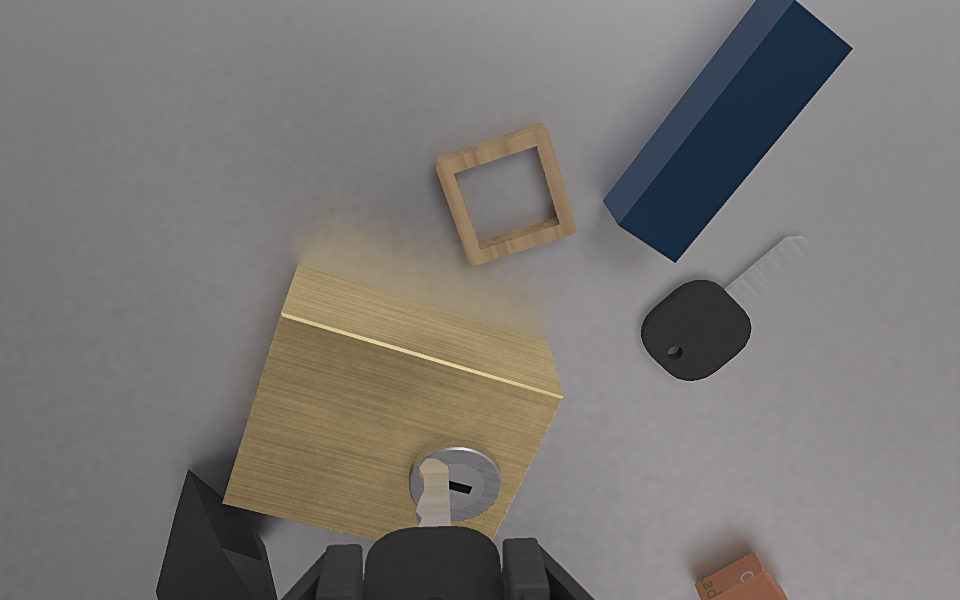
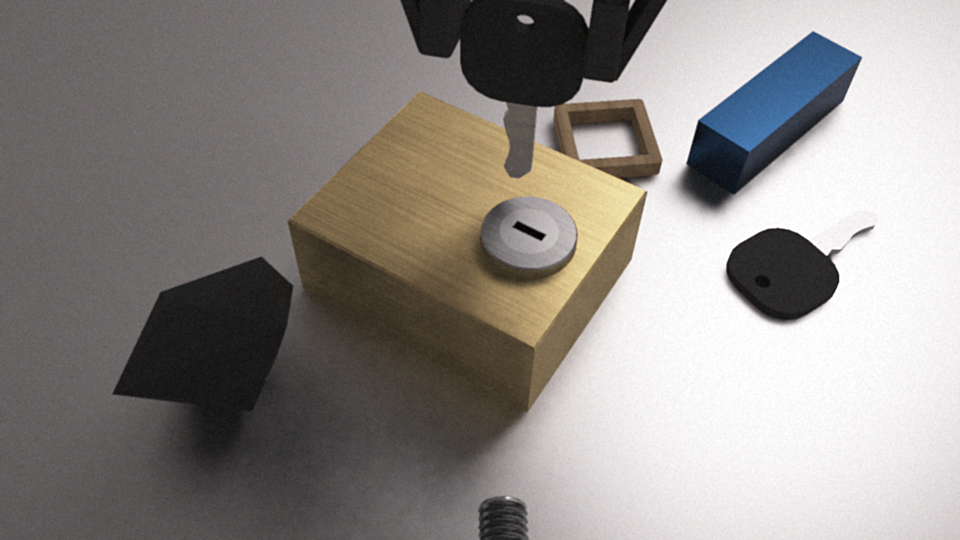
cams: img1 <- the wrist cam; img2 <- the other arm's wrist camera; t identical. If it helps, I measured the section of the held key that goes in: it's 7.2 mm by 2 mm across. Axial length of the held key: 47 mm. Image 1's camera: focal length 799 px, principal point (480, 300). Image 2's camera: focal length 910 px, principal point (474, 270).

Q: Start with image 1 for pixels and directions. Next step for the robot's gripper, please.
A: Roll the held key 20 degrees clockwise, as seen from its tail end. Shift the held key 5.3 mm right and 11.3 mm to the far side. Then guide it straight in.
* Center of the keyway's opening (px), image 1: (455, 486)
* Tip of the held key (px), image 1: (431, 462)
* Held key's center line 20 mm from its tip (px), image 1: (432, 524)
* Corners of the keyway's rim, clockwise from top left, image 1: (441, 478), (472, 486), (469, 494), (438, 486)
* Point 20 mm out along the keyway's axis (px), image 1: (459, 547)
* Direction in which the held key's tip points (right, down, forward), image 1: [-0.07, -0.43, 0.90]
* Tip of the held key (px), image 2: (515, 174)
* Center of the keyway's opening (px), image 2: (529, 231)
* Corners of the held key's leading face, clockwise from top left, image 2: (511, 171), (520, 172), (519, 178), (509, 177)
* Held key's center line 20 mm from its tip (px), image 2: (519, 108)
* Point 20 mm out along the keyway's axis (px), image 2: (534, 167)
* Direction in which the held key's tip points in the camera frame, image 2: [-0.01, 0.61, 0.79]
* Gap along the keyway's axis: 5.3 mm
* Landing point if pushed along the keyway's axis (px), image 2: (514, 190)
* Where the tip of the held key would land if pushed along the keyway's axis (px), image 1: (431, 447)
